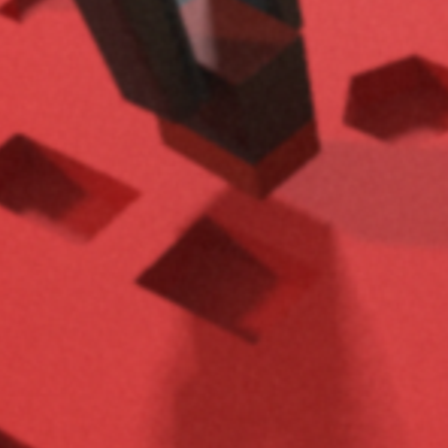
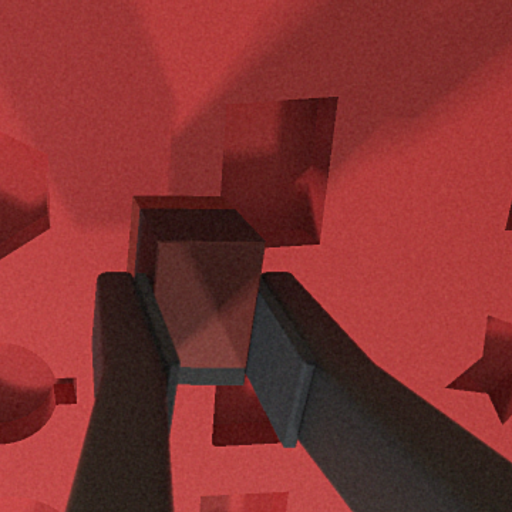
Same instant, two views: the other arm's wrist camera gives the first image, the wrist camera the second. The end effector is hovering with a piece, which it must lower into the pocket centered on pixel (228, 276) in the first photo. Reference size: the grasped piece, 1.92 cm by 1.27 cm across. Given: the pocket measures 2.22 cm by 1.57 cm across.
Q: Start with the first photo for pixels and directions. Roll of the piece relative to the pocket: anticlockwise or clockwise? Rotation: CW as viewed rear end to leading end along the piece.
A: Clockwise
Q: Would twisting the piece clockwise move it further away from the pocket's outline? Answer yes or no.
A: Yes
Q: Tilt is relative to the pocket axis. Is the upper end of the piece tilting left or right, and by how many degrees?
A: Right, 2.1 degrees
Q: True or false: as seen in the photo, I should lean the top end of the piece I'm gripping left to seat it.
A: True
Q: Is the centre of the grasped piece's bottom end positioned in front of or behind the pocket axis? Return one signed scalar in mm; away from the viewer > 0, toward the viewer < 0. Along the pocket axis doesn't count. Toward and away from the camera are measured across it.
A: +18
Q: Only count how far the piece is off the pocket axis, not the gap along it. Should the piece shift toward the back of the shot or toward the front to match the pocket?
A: Toward the front
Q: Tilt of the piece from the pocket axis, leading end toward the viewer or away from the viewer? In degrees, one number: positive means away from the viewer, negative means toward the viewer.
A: +1.1
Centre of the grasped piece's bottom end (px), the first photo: (242, 149)
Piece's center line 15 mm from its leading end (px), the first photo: (224, 67)
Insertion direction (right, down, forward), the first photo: [0.02, 0.60, 0.80]
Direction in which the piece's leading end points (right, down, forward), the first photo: [-0.02, 0.60, 0.80]
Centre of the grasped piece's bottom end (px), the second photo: (170, 259)
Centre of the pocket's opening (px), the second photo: (274, 177)
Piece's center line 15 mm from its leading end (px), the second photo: (192, 297)
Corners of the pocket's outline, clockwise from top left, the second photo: (226, 104), (338, 96), (319, 244), (216, 251)
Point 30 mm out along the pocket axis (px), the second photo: (357, 248)
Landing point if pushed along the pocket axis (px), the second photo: (162, 244)
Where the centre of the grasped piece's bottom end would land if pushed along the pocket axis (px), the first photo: (250, 182)
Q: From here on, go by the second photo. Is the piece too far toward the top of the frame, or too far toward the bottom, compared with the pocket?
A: Too far toward the bottom
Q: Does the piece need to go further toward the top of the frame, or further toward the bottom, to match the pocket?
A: Further toward the top
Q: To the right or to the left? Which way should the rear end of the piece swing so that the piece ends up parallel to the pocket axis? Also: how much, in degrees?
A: 1.1° right
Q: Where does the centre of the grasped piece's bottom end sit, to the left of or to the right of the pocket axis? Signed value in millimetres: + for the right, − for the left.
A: -16
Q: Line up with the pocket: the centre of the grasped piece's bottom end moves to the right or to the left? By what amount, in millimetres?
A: 16 mm right
